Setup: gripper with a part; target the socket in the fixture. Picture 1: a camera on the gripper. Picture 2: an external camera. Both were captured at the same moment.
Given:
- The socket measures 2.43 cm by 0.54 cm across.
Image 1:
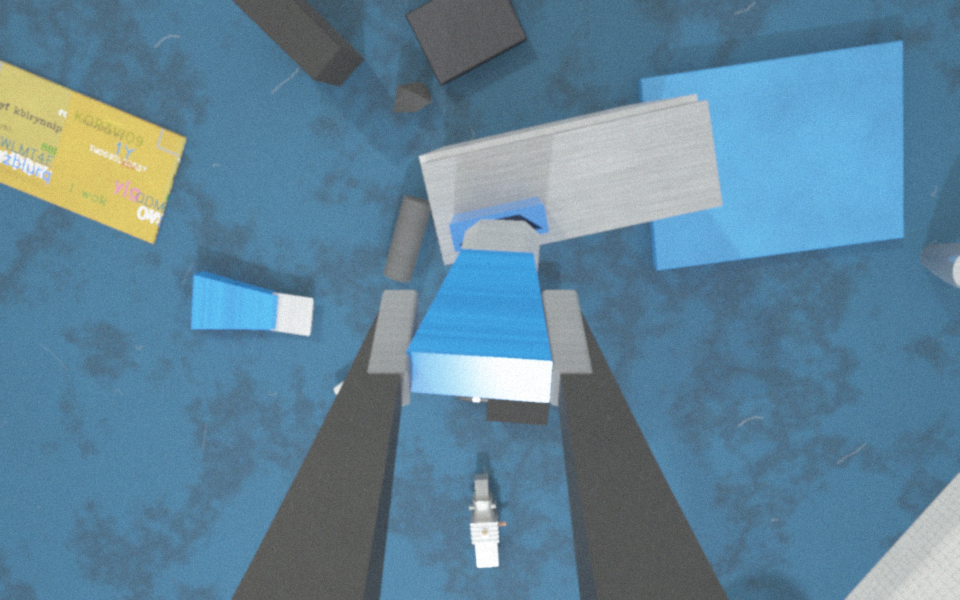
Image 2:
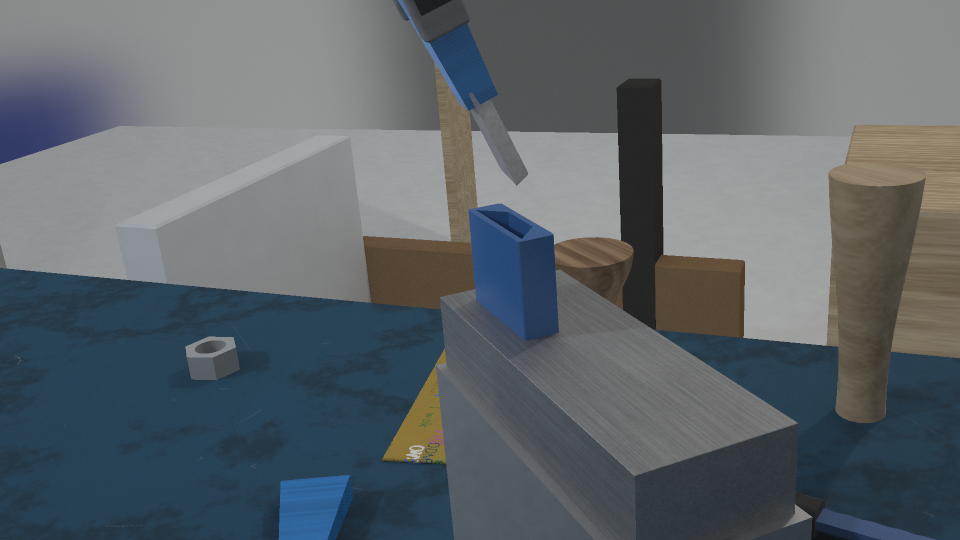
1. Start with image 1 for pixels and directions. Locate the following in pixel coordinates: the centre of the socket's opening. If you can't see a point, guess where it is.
(499, 228)
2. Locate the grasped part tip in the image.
(503, 225)
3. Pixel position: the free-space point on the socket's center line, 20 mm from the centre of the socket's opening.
(499, 239)
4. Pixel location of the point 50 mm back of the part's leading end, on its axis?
(483, 345)
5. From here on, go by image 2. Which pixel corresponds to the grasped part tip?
(516, 173)
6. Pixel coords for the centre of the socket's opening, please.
(508, 221)
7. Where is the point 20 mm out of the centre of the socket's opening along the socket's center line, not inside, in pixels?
(502, 130)
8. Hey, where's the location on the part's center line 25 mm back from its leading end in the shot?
(461, 67)
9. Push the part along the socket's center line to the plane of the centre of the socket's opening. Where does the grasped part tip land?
(519, 221)
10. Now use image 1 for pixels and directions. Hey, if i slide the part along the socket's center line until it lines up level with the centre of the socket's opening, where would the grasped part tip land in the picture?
(502, 220)
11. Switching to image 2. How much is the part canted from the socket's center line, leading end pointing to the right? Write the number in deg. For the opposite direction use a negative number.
23
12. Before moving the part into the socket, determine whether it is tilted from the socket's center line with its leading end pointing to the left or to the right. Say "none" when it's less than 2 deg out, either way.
right
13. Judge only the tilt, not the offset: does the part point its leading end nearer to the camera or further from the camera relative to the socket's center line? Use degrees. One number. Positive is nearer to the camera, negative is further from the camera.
1
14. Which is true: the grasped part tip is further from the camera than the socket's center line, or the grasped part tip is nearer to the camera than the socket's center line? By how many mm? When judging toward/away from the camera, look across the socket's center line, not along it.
nearer, 0.6 mm
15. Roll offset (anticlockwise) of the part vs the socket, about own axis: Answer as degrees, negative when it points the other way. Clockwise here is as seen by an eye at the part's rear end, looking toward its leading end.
-14
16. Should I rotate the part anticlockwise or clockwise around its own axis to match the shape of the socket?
anticlockwise
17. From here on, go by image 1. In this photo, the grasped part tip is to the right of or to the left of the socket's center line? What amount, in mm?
right, 1.0 mm
